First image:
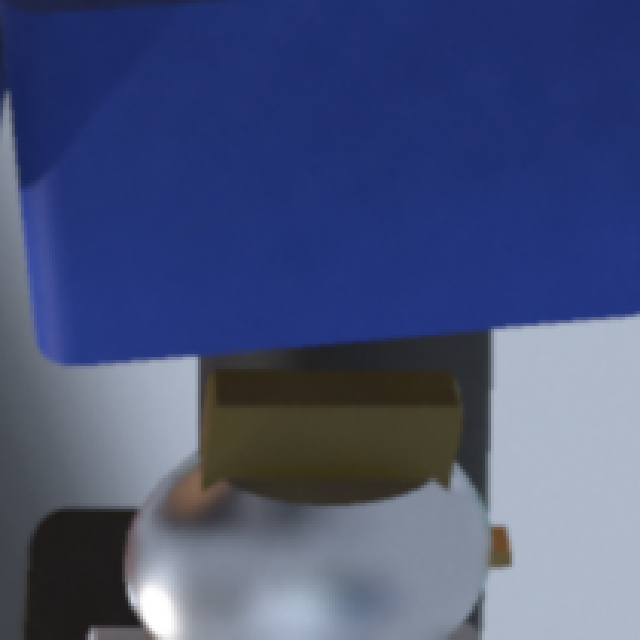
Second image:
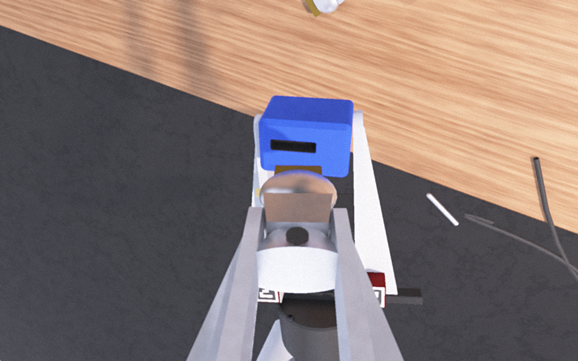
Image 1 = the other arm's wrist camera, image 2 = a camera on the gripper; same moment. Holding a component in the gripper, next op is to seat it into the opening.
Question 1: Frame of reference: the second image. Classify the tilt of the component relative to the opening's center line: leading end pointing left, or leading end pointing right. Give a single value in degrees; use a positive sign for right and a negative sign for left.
-8
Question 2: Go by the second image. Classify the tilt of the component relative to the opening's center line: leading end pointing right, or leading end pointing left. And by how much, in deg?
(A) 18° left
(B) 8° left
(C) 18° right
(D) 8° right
B
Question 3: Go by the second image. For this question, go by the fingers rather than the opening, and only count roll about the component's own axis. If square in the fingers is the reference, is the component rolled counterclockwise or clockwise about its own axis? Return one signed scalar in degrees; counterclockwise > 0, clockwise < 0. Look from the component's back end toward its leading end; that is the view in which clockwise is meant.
0
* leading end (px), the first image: (337, 388)
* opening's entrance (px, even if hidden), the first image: (398, 199)
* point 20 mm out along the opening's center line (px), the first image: (397, 386)
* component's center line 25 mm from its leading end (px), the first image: (302, 601)
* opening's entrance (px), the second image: (293, 146)
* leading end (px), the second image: (298, 169)
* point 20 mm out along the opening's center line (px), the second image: (286, 167)
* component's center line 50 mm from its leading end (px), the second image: (297, 247)
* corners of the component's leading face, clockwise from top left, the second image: (276, 164), (320, 165), (320, 173), (276, 172)
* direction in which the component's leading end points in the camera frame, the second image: [0.03, -0.56, 0.83]
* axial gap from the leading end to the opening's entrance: 1.83 cm
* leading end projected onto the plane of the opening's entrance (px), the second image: (303, 149)
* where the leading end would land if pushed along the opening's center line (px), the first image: (334, 215)
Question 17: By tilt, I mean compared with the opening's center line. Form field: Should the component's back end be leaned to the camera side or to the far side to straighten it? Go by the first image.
The back end should be leaned 2° to the far side.
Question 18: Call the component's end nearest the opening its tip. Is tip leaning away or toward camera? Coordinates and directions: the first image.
away
